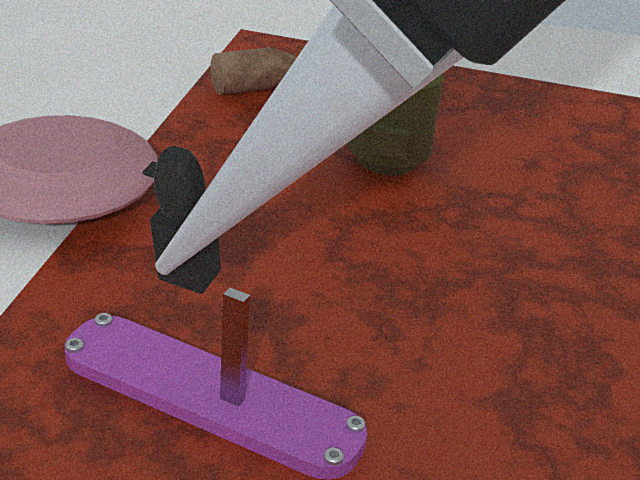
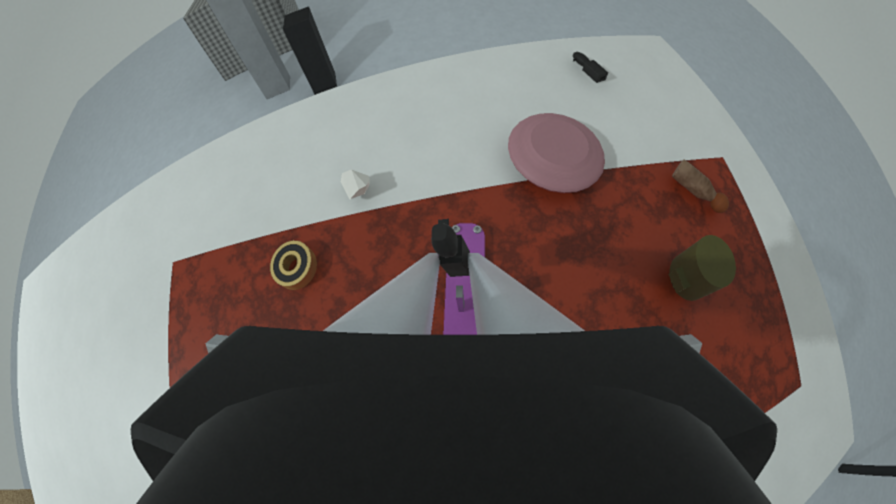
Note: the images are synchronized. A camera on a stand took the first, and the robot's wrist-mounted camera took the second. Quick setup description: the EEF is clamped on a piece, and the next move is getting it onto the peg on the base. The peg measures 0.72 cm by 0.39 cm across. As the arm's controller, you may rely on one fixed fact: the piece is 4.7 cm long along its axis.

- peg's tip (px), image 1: x=236, y=294
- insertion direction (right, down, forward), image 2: [0.05, 0.34, 0.94]
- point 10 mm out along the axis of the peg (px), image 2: x=458, y=286
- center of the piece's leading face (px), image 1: x=190, y=274
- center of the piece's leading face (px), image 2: x=459, y=263
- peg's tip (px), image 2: x=459, y=291
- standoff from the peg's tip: 1.2 mm
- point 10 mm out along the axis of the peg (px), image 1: x=237, y=268
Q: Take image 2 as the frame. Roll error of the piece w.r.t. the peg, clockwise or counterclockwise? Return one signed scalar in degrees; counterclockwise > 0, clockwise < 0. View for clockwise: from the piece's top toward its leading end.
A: 2
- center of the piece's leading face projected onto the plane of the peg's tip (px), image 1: x=190, y=277
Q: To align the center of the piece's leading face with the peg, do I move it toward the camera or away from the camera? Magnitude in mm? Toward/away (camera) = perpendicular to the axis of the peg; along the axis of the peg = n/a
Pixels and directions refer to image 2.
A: toward, 16.4 mm
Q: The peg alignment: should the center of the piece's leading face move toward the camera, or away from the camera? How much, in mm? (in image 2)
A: toward, 16.4 mm
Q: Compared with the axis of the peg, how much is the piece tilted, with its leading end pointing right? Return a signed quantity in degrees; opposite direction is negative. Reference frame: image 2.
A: 10
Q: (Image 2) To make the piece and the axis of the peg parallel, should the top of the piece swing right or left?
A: right
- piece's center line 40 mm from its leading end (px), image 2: x=442, y=237
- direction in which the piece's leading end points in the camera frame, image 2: [0.22, 0.33, 0.92]
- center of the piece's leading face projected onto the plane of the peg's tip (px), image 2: x=459, y=264
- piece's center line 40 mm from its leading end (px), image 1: x=178, y=174
